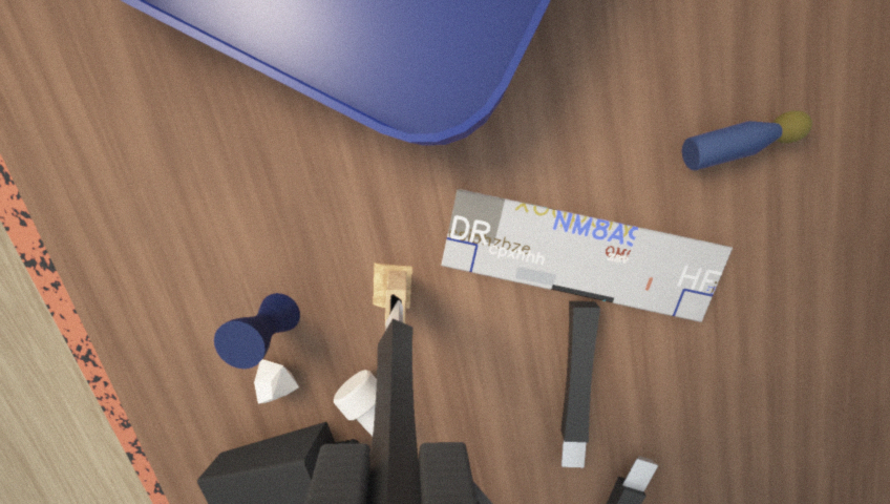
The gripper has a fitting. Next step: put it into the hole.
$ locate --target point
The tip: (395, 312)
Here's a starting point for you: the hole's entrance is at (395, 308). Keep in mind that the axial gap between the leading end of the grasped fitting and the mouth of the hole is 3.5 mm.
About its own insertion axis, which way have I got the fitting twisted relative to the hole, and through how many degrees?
Clockwise, through 25 degrees.
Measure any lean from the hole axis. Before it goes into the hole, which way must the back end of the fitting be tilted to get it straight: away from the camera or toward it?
The back end must be tilted 4° toward the camera.
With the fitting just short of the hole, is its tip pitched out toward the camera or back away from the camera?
Out toward the camera
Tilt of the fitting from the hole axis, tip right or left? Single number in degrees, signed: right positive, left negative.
-1
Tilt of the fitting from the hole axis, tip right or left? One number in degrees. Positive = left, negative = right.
1
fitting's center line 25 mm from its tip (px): (394, 350)
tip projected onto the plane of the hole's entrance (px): (395, 308)
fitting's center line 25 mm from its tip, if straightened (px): (393, 344)
